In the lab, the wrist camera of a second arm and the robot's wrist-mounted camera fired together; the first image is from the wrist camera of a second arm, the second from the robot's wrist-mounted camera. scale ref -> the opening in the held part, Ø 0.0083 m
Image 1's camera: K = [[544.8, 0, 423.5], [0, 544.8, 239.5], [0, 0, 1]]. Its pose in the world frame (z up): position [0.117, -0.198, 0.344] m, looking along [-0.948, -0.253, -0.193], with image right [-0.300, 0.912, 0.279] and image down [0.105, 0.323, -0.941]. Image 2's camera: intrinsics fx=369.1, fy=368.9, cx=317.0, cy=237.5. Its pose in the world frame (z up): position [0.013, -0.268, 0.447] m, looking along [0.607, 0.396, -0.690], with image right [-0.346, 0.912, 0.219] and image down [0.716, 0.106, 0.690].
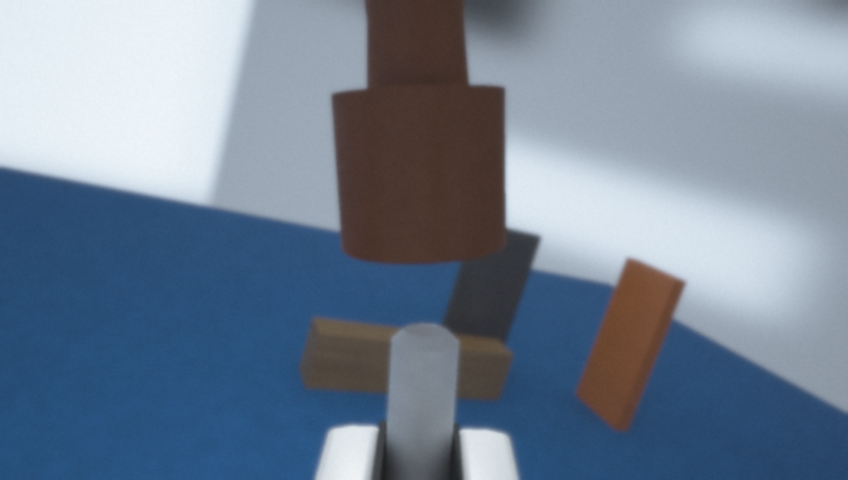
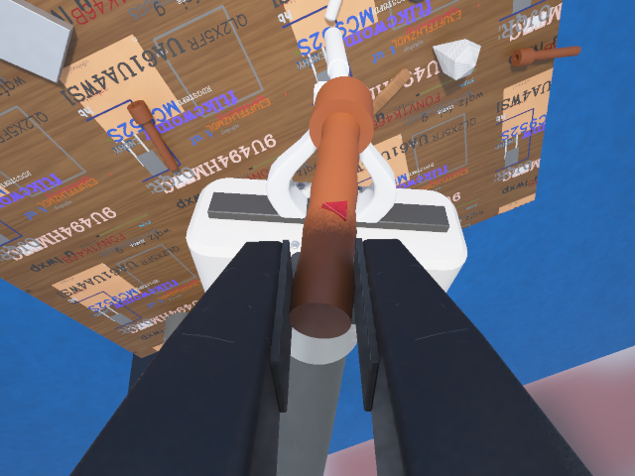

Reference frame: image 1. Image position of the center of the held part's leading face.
x=424, y=245
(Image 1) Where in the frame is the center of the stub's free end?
x=426, y=330
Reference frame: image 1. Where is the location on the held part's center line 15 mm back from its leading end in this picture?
x=419, y=119
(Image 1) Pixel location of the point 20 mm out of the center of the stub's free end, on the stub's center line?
x=437, y=157
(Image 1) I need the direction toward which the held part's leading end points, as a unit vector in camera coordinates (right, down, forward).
[0.04, 0.98, 0.19]
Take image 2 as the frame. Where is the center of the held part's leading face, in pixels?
x=343, y=105
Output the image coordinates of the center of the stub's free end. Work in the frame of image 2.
x=343, y=106
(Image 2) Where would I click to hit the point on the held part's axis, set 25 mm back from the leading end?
x=339, y=142
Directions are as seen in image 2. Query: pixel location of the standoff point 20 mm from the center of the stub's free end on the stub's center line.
x=347, y=128
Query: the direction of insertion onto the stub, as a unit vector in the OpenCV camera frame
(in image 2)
[0.00, -0.65, 0.76]
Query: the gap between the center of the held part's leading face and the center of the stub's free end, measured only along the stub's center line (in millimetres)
9.5 mm
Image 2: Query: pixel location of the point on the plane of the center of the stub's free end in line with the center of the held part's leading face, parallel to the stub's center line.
x=342, y=95
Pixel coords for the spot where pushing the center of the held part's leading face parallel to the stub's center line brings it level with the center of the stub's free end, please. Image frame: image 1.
x=419, y=321
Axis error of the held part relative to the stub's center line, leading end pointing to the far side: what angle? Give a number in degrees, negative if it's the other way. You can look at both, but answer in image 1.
+4
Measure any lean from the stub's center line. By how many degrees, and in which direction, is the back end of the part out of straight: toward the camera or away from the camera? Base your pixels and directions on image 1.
4°, toward the camera
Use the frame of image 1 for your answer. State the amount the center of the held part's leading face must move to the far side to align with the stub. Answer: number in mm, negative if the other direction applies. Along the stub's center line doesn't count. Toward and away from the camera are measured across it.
-3.7
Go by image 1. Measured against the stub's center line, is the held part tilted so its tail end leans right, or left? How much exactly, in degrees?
Left, 6 degrees
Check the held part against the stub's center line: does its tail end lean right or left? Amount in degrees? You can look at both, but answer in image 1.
Left, 6 degrees
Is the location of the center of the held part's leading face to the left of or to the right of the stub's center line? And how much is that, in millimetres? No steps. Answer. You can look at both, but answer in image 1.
Left, 0.9 mm
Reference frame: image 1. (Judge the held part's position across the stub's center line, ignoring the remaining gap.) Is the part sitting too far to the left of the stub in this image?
Yes
